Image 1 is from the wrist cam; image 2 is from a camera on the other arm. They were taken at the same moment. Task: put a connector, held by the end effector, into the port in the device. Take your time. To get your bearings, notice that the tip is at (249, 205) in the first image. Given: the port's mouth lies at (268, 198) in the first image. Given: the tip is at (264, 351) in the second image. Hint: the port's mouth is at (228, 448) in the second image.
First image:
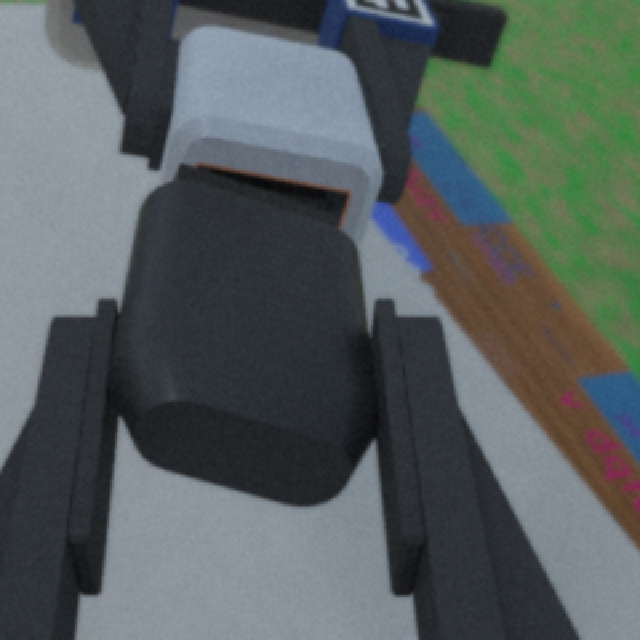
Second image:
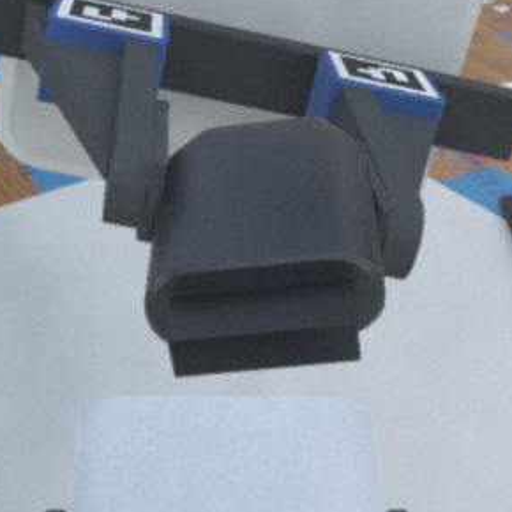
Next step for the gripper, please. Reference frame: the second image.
Tilt the connector's tail end 3 degrees closer to the camera, pivoting on its tip. Turn it 8 degrees counterclockwise, as seen from its tail end. Shift the connector 3.5 mm left and 3.7 mm farther from the camera. Then slide it straight in.

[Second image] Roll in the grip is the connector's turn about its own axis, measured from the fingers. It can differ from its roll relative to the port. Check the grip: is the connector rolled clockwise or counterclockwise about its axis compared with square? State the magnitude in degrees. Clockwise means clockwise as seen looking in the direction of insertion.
21 degrees clockwise

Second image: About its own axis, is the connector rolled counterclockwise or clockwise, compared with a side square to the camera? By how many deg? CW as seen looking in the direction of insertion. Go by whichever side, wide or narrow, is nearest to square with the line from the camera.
7 degrees clockwise
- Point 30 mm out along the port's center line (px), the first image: (280, 358)
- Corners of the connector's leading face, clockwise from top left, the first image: (180, 161), (333, 212), (315, 247), (165, 197)
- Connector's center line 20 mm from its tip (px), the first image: (246, 320)
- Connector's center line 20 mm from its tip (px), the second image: (264, 232)
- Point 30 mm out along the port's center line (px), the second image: (227, 246)
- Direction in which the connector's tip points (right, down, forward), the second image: [-0.03, 0.63, -0.77]
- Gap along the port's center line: 8.9 mm
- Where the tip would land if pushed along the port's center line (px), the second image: (266, 419)
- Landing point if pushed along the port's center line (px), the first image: (248, 166)
